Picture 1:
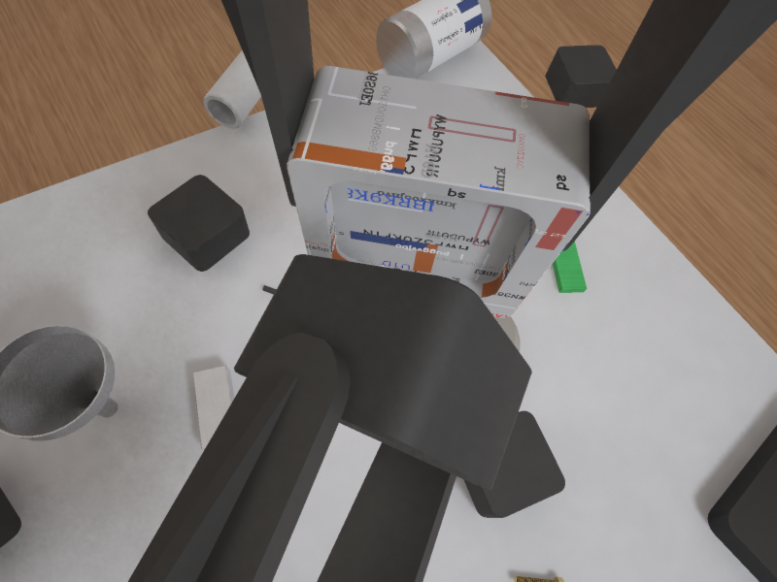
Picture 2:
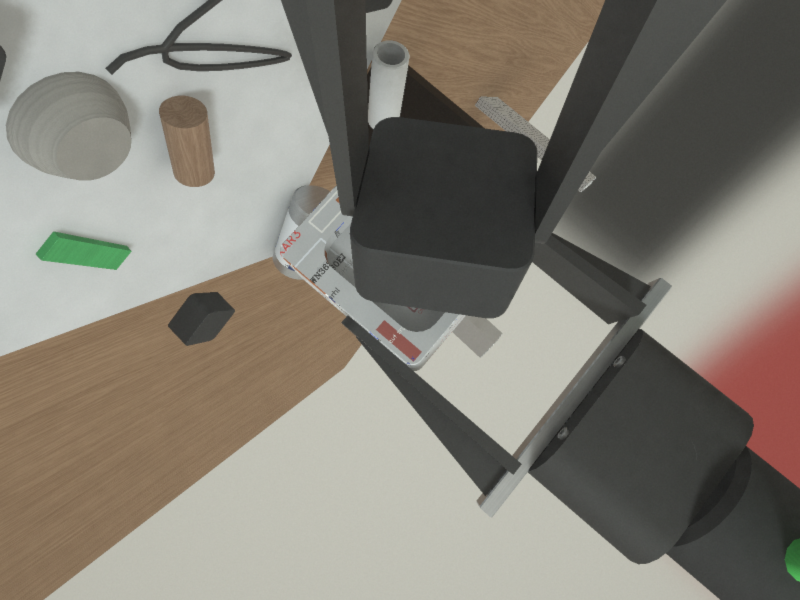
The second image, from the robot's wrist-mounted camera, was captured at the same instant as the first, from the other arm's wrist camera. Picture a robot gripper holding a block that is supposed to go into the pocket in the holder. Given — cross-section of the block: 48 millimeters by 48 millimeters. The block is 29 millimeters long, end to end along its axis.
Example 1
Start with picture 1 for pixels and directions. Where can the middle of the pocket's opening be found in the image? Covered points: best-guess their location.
[420, 249]

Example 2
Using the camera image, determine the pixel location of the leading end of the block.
[415, 314]

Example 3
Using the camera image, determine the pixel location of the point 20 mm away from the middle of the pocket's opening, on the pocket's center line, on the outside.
[410, 314]

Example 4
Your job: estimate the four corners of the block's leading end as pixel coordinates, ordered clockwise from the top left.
[288, 251], [467, 280], [535, 375], [385, 334]

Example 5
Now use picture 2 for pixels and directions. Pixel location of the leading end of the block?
[437, 245]

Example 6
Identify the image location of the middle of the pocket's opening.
[411, 244]

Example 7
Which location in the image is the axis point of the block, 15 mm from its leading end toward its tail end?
[442, 217]

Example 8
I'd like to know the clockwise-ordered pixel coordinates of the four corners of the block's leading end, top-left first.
[379, 180], [512, 198], [505, 320], [353, 297]

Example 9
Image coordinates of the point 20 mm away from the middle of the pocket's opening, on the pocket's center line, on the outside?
[410, 225]

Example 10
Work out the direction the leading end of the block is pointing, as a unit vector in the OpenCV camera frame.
[-0.03, 0.45, 0.89]

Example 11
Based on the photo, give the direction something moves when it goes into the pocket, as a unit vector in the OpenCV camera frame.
[0.06, 0.21, 0.98]

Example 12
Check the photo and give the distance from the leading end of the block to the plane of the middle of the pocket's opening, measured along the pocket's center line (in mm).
25.0

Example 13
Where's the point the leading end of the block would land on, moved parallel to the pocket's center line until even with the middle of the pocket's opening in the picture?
[436, 266]

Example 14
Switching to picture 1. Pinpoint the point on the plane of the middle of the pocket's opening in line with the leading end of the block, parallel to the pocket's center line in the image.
[429, 226]

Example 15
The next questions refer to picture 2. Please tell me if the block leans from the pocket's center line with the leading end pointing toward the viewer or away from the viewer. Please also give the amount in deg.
14 degrees toward

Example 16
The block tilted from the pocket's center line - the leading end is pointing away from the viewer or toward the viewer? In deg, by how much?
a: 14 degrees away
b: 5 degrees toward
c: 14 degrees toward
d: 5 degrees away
c

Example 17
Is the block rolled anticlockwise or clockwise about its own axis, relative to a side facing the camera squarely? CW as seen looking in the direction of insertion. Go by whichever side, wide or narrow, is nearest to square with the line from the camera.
Anticlockwise

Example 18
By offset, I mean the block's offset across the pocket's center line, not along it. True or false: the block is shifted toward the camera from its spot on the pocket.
True

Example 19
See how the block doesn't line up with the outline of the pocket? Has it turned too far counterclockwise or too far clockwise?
counterclockwise

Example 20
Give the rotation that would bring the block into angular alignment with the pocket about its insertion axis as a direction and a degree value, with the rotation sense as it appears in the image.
clockwise 32 deg

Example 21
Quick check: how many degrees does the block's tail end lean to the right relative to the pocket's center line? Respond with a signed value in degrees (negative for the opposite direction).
5

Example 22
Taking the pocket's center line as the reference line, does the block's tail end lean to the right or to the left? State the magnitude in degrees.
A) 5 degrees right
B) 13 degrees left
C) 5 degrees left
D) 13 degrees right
A
